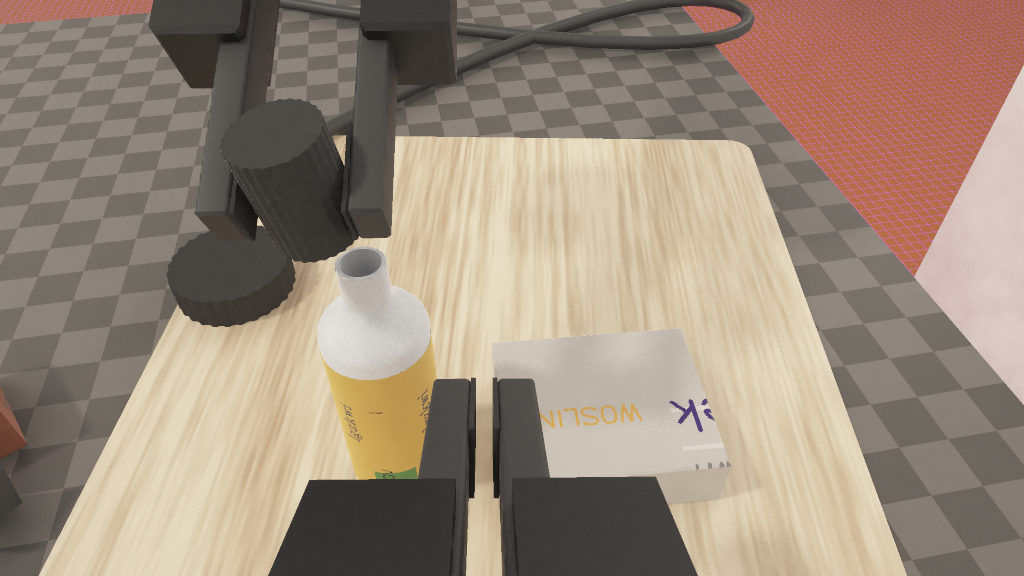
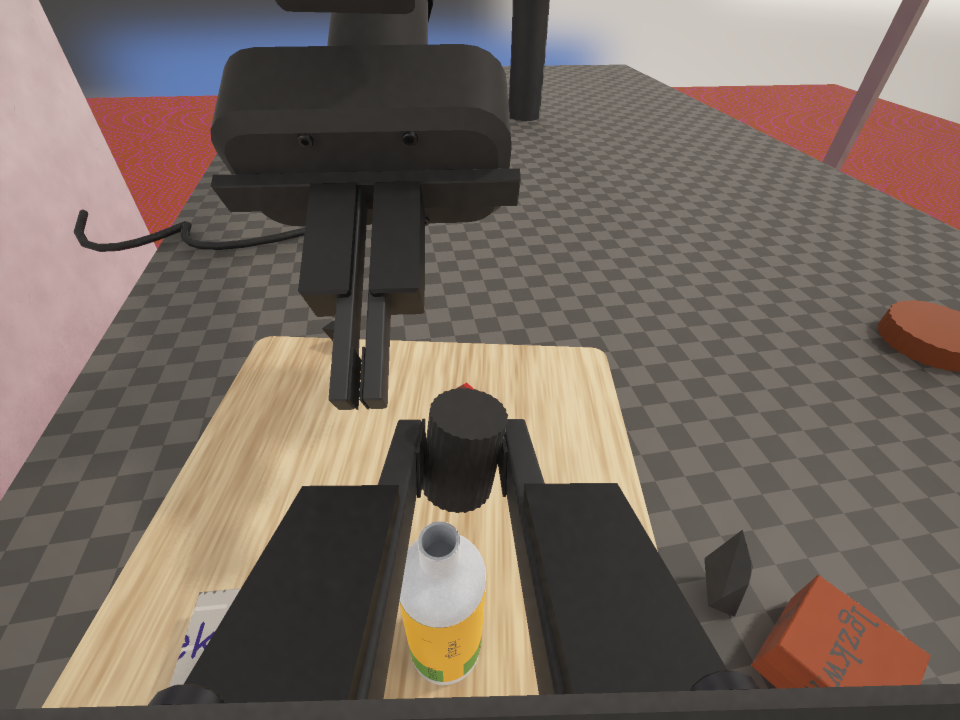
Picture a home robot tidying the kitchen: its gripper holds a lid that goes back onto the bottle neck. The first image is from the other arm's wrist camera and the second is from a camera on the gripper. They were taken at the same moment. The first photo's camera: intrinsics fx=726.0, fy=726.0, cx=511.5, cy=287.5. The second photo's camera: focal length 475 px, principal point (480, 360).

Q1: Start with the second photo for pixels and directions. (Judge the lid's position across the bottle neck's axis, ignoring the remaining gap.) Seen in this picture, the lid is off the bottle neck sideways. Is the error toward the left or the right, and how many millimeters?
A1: Toward the right, 4.8 mm
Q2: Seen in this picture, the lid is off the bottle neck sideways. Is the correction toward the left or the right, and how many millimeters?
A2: Toward the left, 4.8 mm
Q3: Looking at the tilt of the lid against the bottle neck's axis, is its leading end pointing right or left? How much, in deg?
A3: left, 7.8 degrees
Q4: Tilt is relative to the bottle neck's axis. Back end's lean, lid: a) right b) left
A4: a
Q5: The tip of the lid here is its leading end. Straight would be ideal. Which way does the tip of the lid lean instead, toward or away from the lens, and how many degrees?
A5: Toward the lens, 7.7°
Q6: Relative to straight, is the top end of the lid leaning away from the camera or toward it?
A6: It leans 7.7 degrees away from the camera.
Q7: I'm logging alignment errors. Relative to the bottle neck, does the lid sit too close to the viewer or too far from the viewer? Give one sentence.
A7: It sits too far from the viewer.
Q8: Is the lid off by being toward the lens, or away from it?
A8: Away from the lens, 6.3 mm.
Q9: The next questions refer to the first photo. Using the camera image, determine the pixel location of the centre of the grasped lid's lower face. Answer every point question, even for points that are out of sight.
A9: (319, 227)
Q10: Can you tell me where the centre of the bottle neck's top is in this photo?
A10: (360, 262)
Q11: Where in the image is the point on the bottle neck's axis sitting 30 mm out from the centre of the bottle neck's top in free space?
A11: (334, 136)
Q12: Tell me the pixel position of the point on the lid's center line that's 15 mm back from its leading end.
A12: (289, 167)
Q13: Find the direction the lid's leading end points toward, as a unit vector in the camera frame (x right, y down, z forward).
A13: [0.13, 0.61, 0.78]
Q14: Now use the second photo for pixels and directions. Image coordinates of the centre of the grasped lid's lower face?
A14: (456, 484)
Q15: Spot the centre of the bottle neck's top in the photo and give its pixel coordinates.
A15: (439, 540)
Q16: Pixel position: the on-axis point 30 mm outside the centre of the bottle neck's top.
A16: (434, 469)
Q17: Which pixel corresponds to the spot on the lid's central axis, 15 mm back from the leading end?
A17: (464, 438)
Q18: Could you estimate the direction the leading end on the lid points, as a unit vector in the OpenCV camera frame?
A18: [-0.15, 0.82, 0.55]
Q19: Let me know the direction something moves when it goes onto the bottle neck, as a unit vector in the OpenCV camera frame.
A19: [-0.03, 0.74, 0.67]
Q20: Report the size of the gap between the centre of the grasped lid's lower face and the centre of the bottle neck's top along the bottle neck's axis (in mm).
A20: 14.8 mm
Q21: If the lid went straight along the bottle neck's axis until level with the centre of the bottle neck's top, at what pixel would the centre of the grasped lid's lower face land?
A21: (456, 516)
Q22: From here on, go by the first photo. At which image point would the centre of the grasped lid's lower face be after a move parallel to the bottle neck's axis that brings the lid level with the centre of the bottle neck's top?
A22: (333, 285)
